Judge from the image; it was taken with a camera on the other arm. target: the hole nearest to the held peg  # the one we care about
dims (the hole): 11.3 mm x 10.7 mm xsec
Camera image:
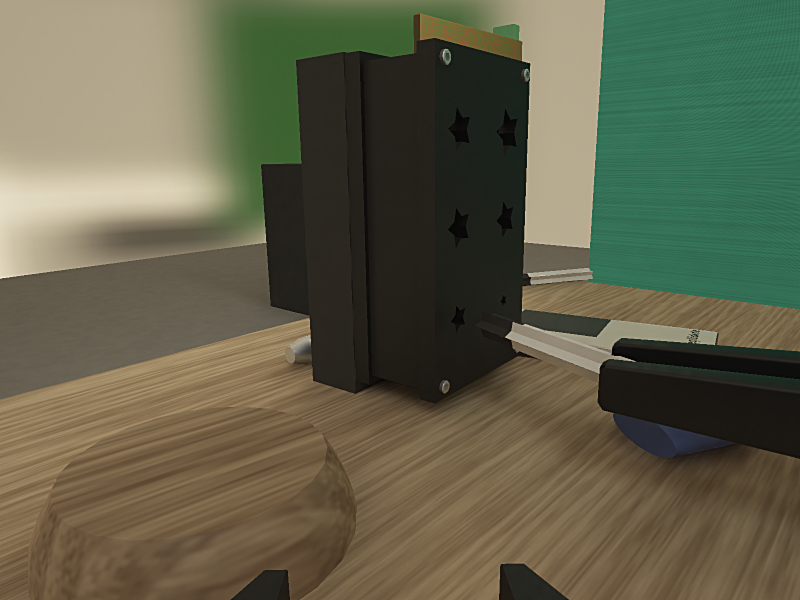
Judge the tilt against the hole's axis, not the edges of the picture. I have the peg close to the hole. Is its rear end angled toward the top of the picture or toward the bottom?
Bottom

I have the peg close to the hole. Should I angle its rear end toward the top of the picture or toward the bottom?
Top

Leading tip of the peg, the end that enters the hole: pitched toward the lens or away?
Away
